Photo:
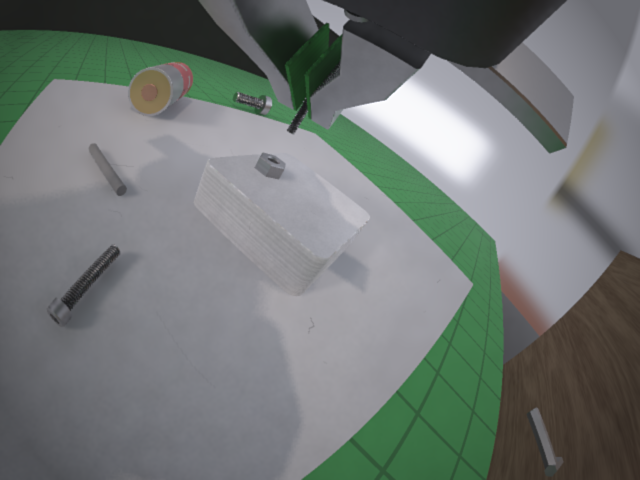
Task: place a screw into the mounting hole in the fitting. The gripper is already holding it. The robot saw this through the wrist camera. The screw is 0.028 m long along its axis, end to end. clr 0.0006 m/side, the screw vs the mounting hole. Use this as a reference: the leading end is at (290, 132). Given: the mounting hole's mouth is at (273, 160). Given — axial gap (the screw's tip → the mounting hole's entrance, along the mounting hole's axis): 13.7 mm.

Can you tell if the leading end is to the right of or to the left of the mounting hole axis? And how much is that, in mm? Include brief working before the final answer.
Leading end at (290, 132), mounting hole at (273, 160)
Gap along the axis ≈ 13.7 mm
Pushed straight in, it lands at (275, 159)
Its miss has a component of 1.7 px to the right
Scale that way ≈ 2.28 px/mm
Offset = 1.7 / 2.28 = 0.7 mm
Answer: right, 0.7 mm
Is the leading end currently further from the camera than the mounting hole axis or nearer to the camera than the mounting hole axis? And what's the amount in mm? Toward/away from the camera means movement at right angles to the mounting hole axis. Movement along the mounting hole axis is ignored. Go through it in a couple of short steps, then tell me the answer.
Leading end at (290, 132), mounting hole at (273, 160)
Gap along the axis ≈ 13.7 mm
Pushed straight in, it lands at (275, 159)
Its miss has a component of 1.9 px further from the camera
Scale that way ≈ 0.76 px/mm
Offset = 1.9 / 0.76 = 2.5 mm
Answer: further, 2.5 mm
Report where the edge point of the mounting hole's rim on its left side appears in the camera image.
(268, 157)
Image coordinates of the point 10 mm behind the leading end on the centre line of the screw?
(302, 112)
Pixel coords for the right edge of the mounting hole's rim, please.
(278, 162)
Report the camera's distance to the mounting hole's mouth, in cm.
11.4 cm
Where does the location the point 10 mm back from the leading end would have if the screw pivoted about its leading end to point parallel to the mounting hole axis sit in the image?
(301, 111)
